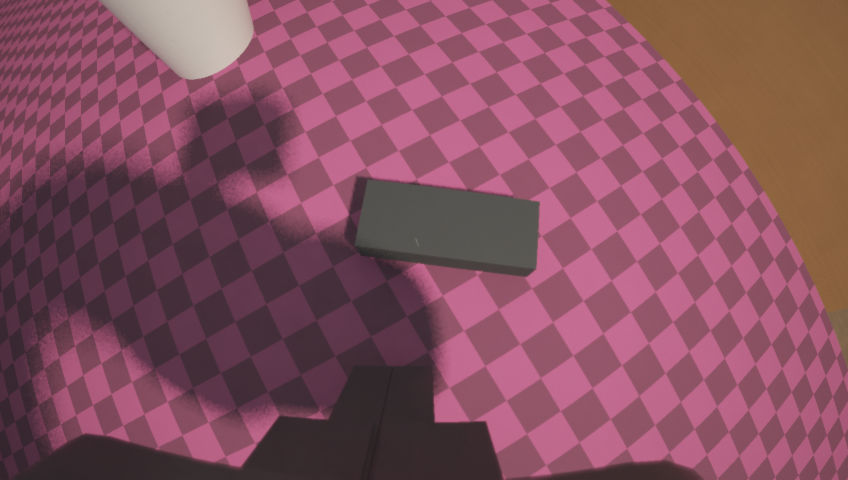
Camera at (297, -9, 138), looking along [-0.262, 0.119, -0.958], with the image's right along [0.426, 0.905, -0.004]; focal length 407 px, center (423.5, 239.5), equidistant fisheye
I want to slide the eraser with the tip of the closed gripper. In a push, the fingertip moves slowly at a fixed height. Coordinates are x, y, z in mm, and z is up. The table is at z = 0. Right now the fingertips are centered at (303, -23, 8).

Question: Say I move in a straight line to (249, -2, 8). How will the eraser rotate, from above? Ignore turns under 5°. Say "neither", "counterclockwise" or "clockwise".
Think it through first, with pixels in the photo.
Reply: The push goes from (394, 395) to (384, 219).
In the photo, it goes mostly up.
The center of mass is at (449, 228).
The push's line passes left of the center of mass.
Pushing up, left of the center of mass, turns it clockwise.
Answer: clockwise

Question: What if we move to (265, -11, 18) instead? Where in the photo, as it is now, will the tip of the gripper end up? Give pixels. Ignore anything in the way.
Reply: (374, 263)
